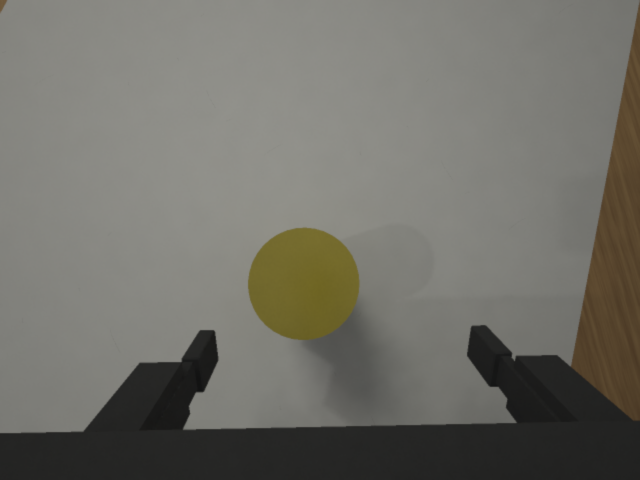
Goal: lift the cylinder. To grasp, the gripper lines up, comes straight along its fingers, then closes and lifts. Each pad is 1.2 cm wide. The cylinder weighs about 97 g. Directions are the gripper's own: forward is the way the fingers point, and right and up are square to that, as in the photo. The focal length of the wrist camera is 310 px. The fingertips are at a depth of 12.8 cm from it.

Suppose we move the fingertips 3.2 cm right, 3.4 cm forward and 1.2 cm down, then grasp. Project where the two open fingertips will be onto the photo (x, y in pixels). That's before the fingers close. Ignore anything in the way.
(299, 325) and (495, 321)

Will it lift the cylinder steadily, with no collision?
No
